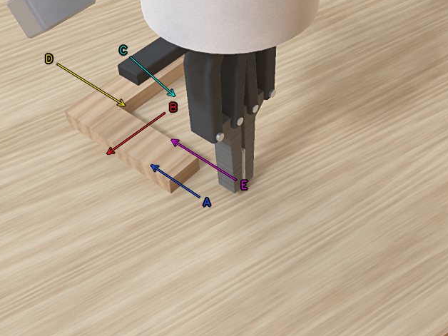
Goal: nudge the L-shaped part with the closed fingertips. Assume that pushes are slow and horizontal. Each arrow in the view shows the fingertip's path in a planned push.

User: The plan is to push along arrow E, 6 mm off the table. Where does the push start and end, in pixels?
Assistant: From [235, 179] to [172, 140]

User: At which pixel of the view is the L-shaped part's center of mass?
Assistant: [135, 114]

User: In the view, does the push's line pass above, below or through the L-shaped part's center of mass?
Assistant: Through it

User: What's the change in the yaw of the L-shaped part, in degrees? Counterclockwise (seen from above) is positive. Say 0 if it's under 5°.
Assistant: 0
